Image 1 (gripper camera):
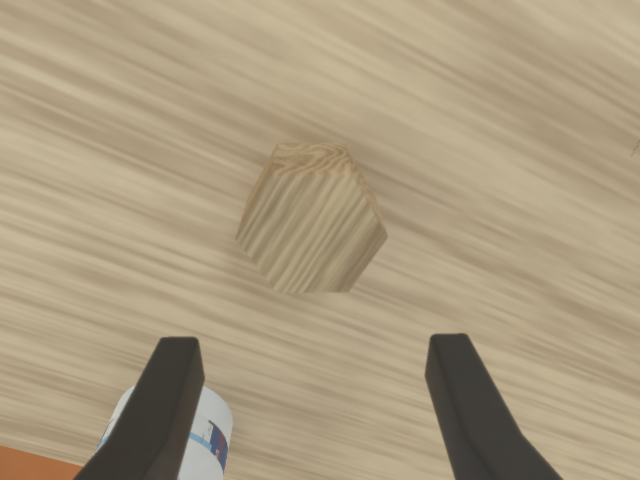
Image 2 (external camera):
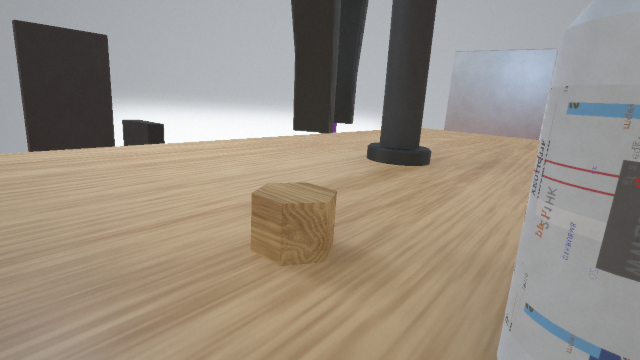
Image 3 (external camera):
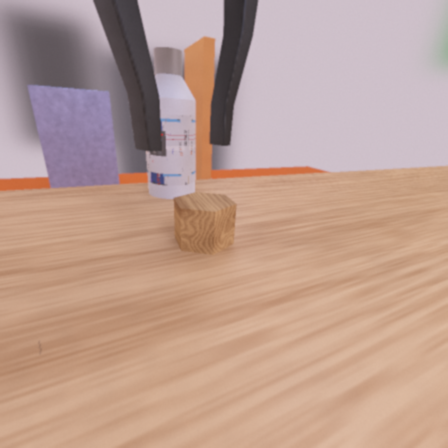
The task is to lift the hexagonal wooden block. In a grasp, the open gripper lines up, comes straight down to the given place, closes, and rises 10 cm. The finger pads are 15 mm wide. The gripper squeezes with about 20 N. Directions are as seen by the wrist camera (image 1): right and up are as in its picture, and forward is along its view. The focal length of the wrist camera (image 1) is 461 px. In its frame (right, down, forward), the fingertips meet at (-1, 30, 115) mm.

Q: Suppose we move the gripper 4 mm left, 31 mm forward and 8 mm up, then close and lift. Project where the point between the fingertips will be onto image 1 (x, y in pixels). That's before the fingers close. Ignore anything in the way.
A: (303, 308)

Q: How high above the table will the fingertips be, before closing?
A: 36 mm

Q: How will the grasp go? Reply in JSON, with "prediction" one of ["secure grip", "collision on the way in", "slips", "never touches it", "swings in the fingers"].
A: {"prediction": "never touches it"}

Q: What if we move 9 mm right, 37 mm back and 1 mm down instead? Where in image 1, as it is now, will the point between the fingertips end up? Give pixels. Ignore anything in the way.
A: (365, 421)

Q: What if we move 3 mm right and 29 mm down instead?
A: (326, 474)
